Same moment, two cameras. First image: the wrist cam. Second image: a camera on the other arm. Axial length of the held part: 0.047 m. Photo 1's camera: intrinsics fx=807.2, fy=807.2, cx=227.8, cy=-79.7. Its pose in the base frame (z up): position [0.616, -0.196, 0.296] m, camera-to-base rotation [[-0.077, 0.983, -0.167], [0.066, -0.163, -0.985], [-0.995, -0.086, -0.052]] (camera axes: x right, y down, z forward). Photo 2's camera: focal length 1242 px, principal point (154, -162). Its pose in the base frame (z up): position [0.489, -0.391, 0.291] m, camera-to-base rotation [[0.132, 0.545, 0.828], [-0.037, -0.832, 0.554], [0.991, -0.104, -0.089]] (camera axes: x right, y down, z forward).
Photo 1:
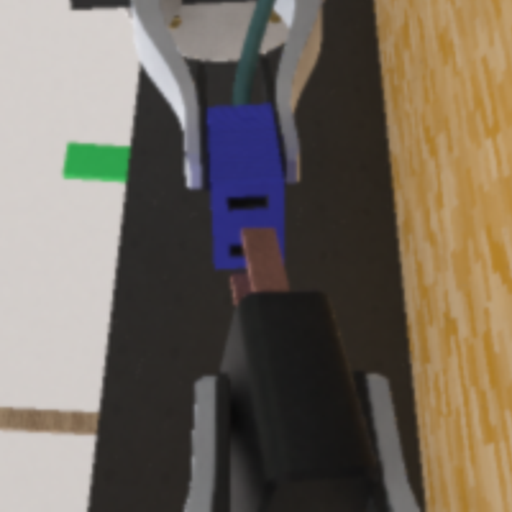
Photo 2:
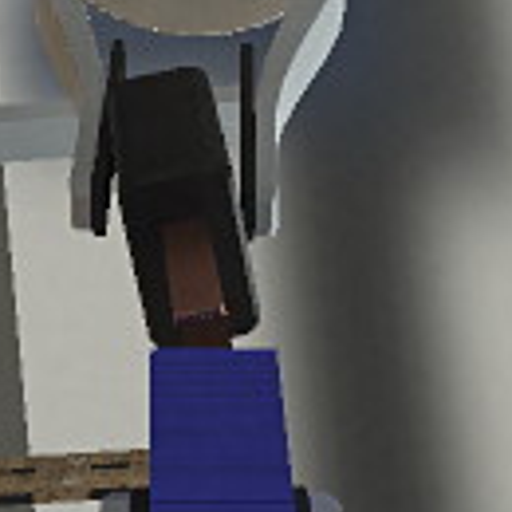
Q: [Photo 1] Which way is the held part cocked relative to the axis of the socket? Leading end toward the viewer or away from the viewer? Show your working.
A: If it were straight, the held part would be seen about 47° from end-on
It's seen about 52° from end-on
Its tail end leans 52 - 47 = 5° away from the viewer, so its leading end points toward the viewer
Answer: toward
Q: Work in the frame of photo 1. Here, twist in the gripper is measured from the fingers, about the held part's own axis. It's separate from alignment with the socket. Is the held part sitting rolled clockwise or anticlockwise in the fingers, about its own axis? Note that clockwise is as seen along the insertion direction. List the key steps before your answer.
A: Across its leading end, its midline runs from (236, 252) to (267, 251)
Square in the fingers, that would run from (235, 254) to (268, 249)
So it's rolled about 11° clockwise
Answer: clockwise
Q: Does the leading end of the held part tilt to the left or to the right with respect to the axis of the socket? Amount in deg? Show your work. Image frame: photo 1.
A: Leading end at (251, 252)
30 mm back along its center line: (283, 408)
If it were straight, that would be at (266, 400)
The difference has a component of 15.4 px to the right
At about 6.26 px/mm, that's 15.4 / 6.26 = 2.5 mm
Its tail end leans asin(2.5 / 30) = 5° that way, so its leading end points to the left
Answer: left, 5°
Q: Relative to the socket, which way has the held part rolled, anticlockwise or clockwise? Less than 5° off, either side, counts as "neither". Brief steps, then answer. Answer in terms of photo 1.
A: Across its leading end, its midline runs from (236, 252) to (267, 251)
Matched to the socket, that would run from (235, 254) to (268, 249)
So it's rolled about 10° clockwise
Answer: clockwise
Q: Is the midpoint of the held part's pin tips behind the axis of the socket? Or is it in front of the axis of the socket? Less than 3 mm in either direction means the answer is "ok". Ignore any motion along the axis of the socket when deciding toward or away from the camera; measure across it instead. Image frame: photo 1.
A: ok
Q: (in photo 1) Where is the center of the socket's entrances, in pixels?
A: (248, 227)
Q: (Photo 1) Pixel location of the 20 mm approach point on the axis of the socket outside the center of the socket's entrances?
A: (256, 310)
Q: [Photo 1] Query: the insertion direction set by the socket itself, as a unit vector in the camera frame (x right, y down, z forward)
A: [-0.05, -0.41, 0.91]
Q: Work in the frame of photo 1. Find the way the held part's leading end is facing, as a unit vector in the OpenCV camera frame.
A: [-0.14, -0.48, 0.86]
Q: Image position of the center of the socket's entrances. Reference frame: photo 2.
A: (212, 421)
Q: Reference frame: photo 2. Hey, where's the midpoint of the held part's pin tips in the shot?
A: (209, 357)
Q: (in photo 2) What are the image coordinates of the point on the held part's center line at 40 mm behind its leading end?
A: (175, 176)
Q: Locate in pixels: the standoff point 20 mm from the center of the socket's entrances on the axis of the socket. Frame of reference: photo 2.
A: (206, 297)
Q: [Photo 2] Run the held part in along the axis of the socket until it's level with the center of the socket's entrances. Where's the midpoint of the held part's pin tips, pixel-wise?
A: (211, 410)
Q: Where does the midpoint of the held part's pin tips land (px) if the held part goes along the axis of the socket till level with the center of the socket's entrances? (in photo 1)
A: (248, 220)
